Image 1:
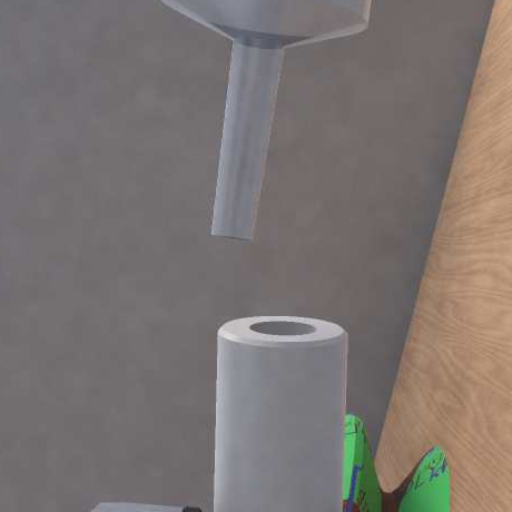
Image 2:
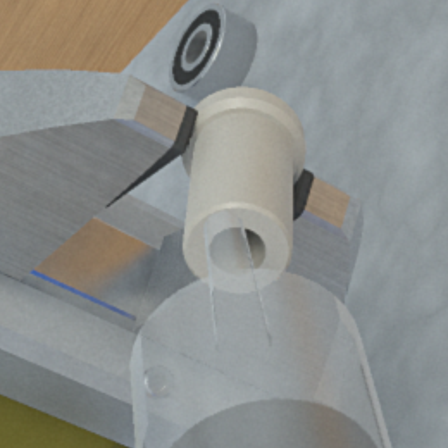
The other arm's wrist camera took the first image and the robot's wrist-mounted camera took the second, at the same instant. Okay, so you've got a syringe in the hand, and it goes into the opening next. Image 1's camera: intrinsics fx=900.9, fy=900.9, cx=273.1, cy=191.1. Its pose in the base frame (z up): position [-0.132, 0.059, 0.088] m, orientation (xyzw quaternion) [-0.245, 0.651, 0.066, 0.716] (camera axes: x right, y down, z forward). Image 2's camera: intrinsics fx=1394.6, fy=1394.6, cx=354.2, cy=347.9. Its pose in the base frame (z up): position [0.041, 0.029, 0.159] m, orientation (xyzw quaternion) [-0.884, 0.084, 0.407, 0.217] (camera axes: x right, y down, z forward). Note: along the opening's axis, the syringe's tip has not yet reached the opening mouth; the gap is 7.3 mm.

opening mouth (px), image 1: [283, 328]
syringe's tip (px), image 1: [231, 237]
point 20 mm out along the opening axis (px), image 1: [289, 103]
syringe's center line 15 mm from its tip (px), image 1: [253, 82]
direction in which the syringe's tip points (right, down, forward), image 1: [-0.14, 0.99, -0.01]
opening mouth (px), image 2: [237, 251]
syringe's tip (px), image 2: [223, 228]
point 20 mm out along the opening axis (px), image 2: [230, 369]
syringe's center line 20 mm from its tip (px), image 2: [245, 352]
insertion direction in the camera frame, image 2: [-0.03, -0.61, 0.79]
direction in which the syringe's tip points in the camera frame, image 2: [-0.17, -0.61, 0.78]
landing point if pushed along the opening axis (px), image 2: [226, 189]
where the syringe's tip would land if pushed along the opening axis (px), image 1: [229, 313]

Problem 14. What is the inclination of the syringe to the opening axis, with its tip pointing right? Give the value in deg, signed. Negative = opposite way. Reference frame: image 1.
-6

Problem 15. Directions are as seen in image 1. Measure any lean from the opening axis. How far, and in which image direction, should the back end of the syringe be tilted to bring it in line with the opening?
6° to the left

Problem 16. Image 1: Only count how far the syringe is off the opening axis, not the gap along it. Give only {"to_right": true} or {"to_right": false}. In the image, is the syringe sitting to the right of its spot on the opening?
{"to_right": false}

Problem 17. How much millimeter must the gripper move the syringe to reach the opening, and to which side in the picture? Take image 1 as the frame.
4.9 mm to the right

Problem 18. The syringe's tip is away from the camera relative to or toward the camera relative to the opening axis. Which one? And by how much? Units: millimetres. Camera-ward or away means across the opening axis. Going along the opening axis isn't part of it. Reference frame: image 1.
5.9 mm away

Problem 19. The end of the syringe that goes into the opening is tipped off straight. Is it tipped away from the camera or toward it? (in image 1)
toward

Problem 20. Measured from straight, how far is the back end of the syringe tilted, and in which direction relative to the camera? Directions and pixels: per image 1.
4°, away from the camera
